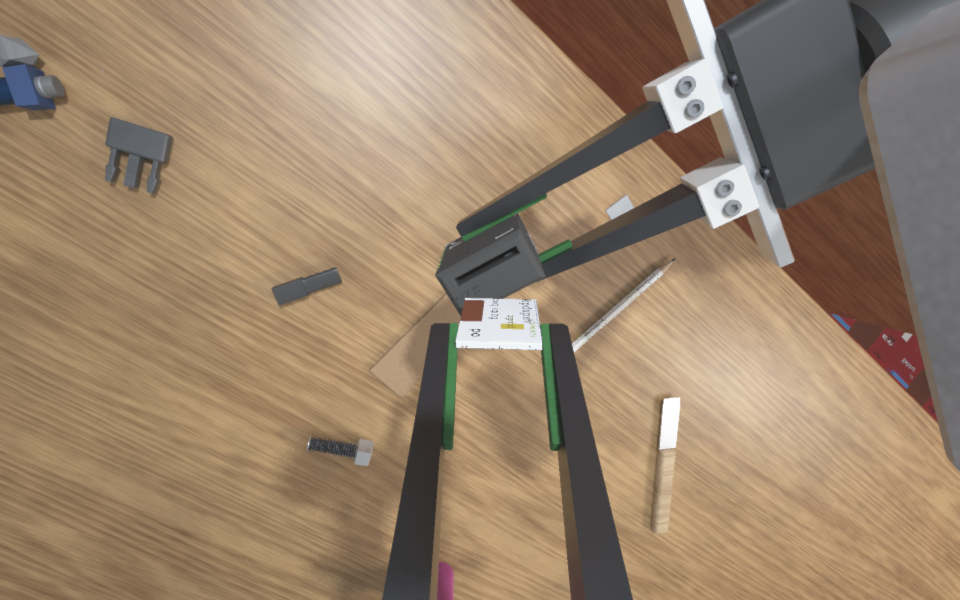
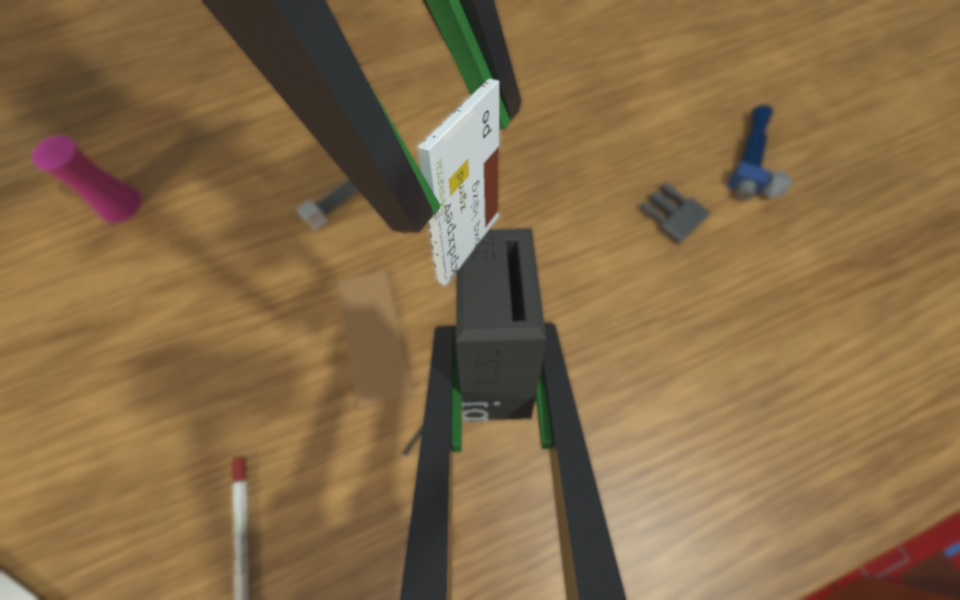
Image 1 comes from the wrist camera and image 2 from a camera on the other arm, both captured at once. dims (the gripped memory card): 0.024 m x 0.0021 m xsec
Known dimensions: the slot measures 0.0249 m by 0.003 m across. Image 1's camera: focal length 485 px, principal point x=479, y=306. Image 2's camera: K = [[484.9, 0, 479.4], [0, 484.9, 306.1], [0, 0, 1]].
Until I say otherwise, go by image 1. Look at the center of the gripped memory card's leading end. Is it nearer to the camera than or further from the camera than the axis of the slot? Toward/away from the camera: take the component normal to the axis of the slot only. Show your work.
Image 1: leading end at x=500, y=301, slot at x=486, y=266
Image 2: leading end at x=469, y=248, slot at x=515, y=276
Let g be the gap along the axis, d the offset away from image 1's camera, and s the offset to the right in image 1
s ≈ 4.8 mm
In image 1 it looks 11.6 mm out along the axis: 0.29 g + 0.96 d - 0.05 s = 11.6
In image 2 it looks 5.7 mm out along the axis: 0.64 g + 0.28 d - 0.71 s = 5.7
Solving: g = 10.2 mm, d = 9.3 mm
Final answer: further

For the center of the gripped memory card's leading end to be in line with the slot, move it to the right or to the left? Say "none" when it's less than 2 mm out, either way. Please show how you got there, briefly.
Leading end at x=500, y=301, slot at x=486, y=266
Gap along the axis ≈ 10.1 mm
Pushed straight in, it lands at x=500, y=291
Its miss has a component of 13.5 px to the right
Scale that way ≈ 2.82 px/mm
Offset = 13.5 / 2.82 = 4.8 mm
Final answer: left

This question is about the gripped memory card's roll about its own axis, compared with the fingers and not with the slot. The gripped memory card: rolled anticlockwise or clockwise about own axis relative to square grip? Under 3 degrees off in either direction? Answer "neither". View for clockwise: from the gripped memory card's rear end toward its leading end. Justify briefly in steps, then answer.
Across its leading end, its midline runs from x=465, y=300 to x=536, y=302
Square in the fingers, that would run from x=465, y=300 to x=536, y=302
So it's rolled about 0°
Final answer: neither

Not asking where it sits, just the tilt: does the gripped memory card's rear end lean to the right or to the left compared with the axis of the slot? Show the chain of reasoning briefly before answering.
Leading end at x=500, y=301
30 mm back along its center line: x=498, y=342
If it were straight, that would be at x=502, y=339
The difference has a component of 3.5 px to the left
At about 3.55 px/mm, that's 3.5 / 3.55 = 1.0 mm
Its rear end leans asin(1.0 / 30) = 2° that way, so its leading end points to the right
Final answer: left

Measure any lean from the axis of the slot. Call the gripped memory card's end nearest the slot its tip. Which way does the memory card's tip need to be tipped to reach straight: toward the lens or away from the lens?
Away from the lens, by 2°.

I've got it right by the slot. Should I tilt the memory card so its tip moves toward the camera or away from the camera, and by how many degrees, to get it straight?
Tip away from the camera, 2°

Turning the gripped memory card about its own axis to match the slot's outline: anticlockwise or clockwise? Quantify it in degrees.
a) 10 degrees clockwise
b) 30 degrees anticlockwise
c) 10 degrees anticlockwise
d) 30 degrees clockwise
b
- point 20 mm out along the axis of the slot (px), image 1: x=485, y=285
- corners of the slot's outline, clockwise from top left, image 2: x=505, y=239, x=517, y=238, x=525, y=320, x=512, y=320
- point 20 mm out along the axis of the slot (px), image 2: x=519, y=213
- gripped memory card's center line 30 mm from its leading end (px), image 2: x=461, y=121
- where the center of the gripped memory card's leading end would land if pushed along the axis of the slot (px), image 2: x=470, y=277

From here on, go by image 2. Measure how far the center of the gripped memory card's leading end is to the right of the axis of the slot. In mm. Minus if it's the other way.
-10.5

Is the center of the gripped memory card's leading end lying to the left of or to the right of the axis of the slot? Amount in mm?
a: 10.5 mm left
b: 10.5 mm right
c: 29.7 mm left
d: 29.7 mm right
a

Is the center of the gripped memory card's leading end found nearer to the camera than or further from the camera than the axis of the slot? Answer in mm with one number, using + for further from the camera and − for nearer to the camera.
-0.3
